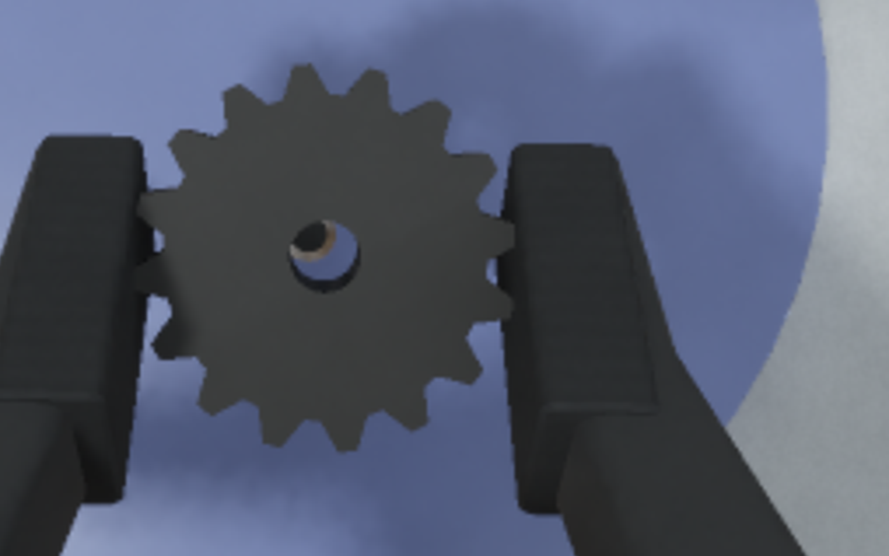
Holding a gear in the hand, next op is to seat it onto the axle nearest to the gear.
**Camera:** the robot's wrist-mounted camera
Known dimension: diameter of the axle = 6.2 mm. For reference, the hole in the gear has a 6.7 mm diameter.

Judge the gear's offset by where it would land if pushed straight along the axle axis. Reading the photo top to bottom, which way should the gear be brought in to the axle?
Toward the top
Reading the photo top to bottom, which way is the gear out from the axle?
Toward the bottom
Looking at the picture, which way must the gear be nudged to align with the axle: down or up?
Up
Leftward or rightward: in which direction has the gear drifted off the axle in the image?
Rightward
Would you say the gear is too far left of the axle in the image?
No
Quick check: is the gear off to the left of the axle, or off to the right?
It's off to the right.
